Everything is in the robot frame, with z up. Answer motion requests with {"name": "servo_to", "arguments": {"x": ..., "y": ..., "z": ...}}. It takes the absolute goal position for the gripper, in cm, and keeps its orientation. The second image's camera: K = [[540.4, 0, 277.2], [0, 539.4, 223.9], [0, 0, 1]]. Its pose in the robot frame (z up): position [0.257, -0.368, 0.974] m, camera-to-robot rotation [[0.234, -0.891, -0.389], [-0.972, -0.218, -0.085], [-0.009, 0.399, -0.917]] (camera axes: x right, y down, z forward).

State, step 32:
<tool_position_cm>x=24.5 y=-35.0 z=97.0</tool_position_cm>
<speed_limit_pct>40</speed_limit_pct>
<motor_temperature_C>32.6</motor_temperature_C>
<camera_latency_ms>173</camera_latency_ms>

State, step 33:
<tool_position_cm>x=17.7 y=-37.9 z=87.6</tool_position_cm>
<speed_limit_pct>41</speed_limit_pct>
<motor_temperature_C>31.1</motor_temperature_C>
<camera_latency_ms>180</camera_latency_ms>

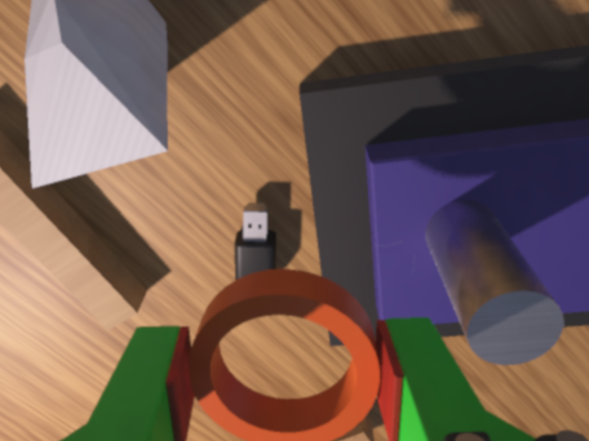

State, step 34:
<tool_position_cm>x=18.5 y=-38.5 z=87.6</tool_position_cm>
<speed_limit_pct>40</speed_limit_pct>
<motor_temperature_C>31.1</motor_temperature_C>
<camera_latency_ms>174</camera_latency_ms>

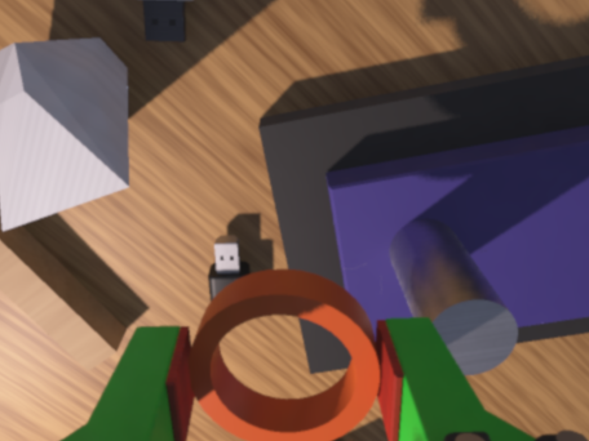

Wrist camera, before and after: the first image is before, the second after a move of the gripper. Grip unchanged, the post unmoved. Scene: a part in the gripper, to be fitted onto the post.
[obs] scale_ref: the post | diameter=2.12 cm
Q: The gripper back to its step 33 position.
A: {"name": "servo_to", "arguments": {"x": 17.7, "y": -37.9, "z": 87.6}}
